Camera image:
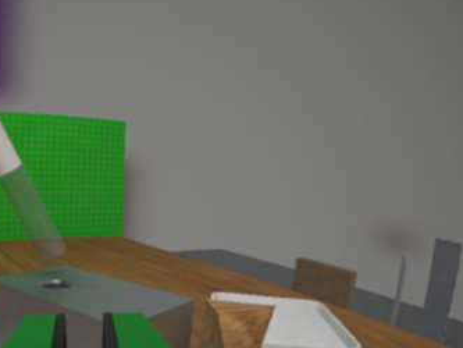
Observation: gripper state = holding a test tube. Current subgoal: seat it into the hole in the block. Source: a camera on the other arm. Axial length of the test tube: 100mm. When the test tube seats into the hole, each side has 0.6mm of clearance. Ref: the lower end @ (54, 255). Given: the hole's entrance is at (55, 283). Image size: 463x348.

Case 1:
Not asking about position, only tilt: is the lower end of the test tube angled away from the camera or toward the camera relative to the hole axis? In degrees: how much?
14° away
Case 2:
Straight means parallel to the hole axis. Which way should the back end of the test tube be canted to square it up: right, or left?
It should be canted right.
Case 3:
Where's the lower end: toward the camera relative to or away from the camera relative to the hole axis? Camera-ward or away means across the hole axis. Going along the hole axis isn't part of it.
Away
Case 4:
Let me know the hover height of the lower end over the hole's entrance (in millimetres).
12.8
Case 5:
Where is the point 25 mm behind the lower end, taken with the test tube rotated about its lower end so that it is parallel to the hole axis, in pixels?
(55, 206)
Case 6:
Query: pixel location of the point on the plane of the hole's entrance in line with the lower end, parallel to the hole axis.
(54, 279)
